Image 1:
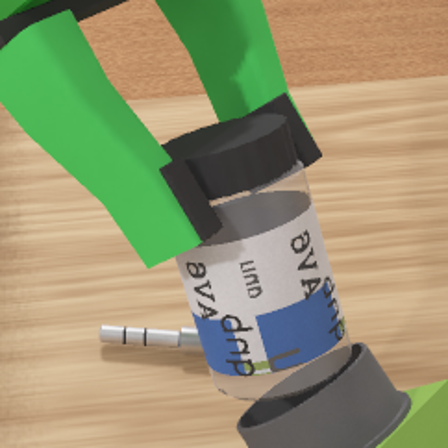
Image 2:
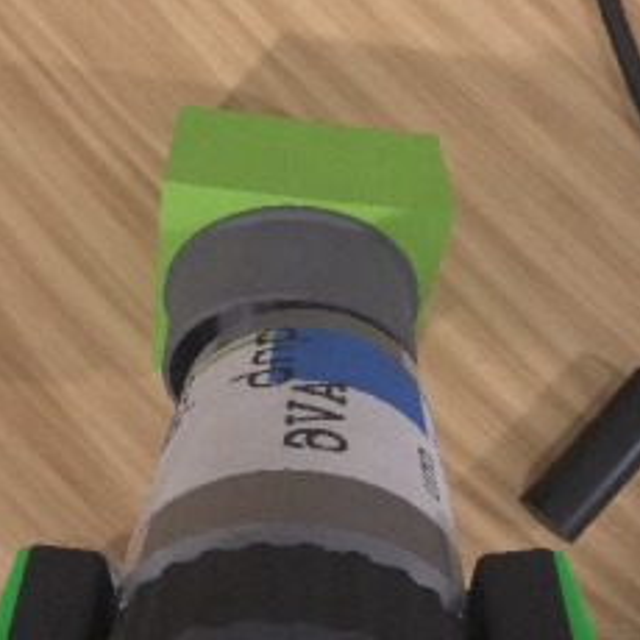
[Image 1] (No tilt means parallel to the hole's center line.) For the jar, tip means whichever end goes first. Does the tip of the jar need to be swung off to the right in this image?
Yes.
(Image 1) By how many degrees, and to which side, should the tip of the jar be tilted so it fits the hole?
16° to the right
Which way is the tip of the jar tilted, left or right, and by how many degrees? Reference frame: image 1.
Left, 16 degrees
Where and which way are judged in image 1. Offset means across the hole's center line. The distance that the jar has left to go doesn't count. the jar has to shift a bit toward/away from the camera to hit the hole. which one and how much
away, 2.4 mm
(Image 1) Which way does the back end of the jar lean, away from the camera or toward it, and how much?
Toward the camera, 15 degrees.
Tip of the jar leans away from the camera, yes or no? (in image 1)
Yes
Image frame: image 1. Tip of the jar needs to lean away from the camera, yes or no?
No
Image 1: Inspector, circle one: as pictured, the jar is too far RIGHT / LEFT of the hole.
Left
